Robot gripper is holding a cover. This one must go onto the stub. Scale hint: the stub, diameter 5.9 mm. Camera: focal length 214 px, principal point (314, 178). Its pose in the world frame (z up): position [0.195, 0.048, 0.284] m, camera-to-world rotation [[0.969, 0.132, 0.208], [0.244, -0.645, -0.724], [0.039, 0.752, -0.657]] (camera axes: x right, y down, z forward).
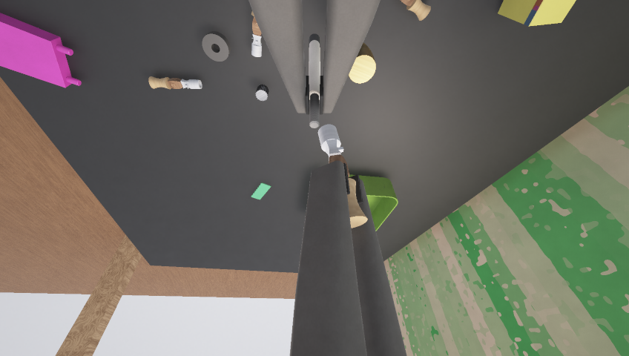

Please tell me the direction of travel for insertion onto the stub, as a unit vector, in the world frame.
[0.00, 0.16, -0.99]
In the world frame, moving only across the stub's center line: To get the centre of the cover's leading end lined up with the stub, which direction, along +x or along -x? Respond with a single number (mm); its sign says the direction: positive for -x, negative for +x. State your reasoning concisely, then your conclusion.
Move right ≈ -7.4 mm, along [0.96, 0.28, 0.05]
Move to the far side ≈ -3.5 mm, along [0.29, -0.95, -0.15]
x: -7.4 × 0.96 + -3.5 × 0.29 = -8.1 mm
Final answer: 8.1
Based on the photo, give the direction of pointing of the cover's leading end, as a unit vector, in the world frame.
[-0.15, 0.10, -0.98]
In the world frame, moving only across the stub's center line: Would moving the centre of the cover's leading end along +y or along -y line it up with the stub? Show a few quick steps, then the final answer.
Move right ≈ -7.4 mm, along [0.96, 0.28, 0.05]
Move to the far side ≈ -3.5 mm, along [0.29, -0.95, -0.15]
y: -7.4 × 0.28 + -3.5 × -0.95 = 1.3 mm
Final answer: +y
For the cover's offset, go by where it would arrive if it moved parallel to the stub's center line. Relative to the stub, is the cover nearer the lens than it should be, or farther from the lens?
Farther
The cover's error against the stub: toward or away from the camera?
Away
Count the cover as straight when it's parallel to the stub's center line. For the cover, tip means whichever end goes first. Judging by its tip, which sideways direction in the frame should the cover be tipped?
Right
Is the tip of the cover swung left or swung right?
It's swung left.
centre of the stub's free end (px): (314, 125)
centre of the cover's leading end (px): (327, 131)
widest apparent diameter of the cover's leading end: 19 px
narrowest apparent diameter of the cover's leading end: 13 px
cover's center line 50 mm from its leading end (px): (347, 206)
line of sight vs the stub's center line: 44 degrees
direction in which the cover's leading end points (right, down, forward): [-0.16, -0.82, 0.54]
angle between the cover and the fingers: 8 degrees
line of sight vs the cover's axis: 46 degrees
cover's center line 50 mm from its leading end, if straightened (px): (330, 208)
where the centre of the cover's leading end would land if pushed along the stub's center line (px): (327, 129)
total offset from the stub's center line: 8.2 mm
